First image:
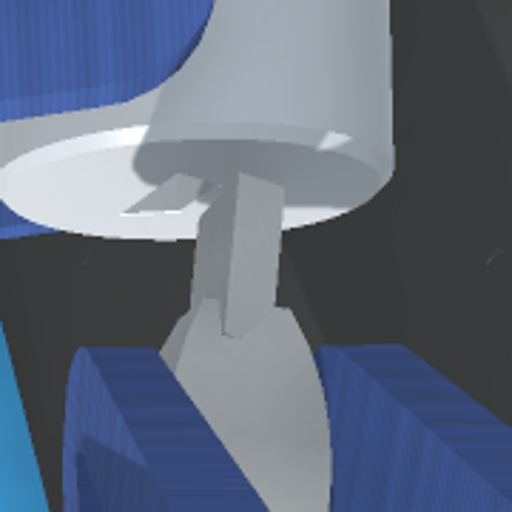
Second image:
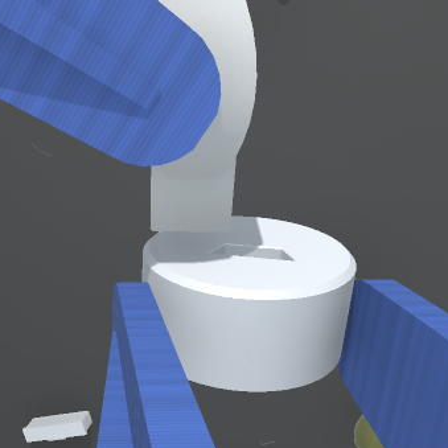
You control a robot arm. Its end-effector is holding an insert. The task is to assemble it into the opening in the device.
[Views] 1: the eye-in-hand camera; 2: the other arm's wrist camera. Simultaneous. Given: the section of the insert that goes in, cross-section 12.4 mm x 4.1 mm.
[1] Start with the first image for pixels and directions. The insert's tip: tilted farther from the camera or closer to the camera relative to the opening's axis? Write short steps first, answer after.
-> If it were straight, the insert would be seen about 75° from end-on
It's seen about 72° from end-on
Its back end leans 75 - 72 = 3° closer to the camera, so its tip points farther from the camera
Answer: Farther
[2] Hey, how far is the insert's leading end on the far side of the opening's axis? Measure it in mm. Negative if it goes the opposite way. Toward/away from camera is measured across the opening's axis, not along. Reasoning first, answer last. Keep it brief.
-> The first image: tip at (243, 198), opening at (173, 197)
The second image: tip at (189, 226), opening at (252, 251)
Let g be the gap along the axis, d the offset away from the first image's camera, and s the offset to the right in the first image
s ≈ 5.5 mm
In the first image it looks 0.2 mm out along the axis: 0.96 g + 0.26 d - 0.01 s = 0.2
In the second image it looks -10.2 mm across the axis (right is positive): 0.93 d - 0.37 s = -10.2
Solving: g = 2.6 mm, d = -8.8 mm
Answer: -8.8
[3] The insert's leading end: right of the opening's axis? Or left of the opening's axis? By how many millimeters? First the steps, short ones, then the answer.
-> Tip at (243, 198), opening at (173, 197)
Gap along the axis ≈ 2.7 mm
Pushed straight in, it lands at (243, 164)
Its miss has a component of 69.6 px right
Scale that way ≈ 12.56 px/mm
Offset = 69.6 / 12.56 = 5.5 mm
Answer: Right, 5.5 mm
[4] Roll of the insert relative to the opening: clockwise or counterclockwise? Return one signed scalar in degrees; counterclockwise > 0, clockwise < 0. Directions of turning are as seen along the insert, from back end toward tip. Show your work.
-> Across its tip, its midline runs from (219, 194) to (268, 201)
Matched to the opening, that would run from (220, 193) to (266, 202)
So it's rolled about 9° counterclockwise
Answer: 9
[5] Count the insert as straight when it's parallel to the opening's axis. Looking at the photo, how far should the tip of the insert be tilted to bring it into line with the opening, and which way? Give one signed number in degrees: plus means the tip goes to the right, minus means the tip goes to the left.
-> -6°
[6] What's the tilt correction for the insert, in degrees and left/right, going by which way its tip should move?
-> 6° left
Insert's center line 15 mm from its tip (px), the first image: (226, 386)
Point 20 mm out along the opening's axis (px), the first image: (175, 432)
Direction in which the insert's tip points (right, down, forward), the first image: [0.12, -0.98, 0.13]
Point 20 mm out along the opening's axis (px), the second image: (266, 120)
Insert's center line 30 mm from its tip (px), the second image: (199, 25)
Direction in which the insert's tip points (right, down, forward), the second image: [0.03, 0.83, 0.55]
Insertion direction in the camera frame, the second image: [0.01, 0.89, 0.46]
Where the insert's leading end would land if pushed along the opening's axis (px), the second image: (188, 241)
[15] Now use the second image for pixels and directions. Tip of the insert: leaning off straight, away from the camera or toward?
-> Away
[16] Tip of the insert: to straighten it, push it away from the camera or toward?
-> Toward
